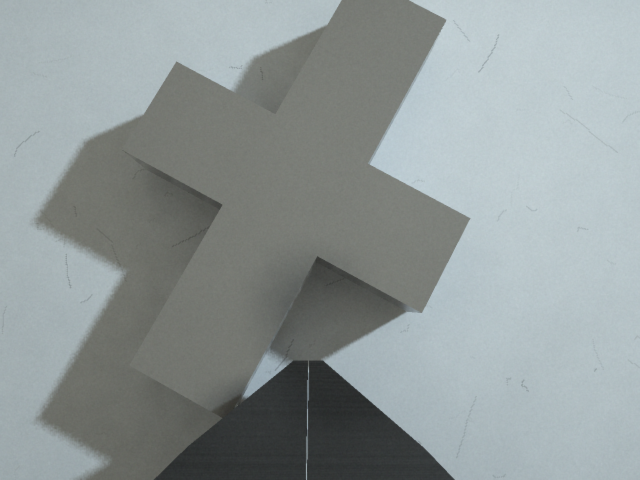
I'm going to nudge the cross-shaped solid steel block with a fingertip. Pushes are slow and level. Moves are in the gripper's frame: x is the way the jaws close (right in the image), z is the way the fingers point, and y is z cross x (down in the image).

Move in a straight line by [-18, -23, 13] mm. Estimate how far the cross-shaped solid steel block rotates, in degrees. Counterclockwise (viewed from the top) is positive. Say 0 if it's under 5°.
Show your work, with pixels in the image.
The push goes from [308, 384] to [236, 269].
In the image, it goes mostly up.
The center of mass is at [296, 192].
The push's line passes left of the center of mass.
Pushing up, left of the center of mass, turns it clockwise.
Answer: -23
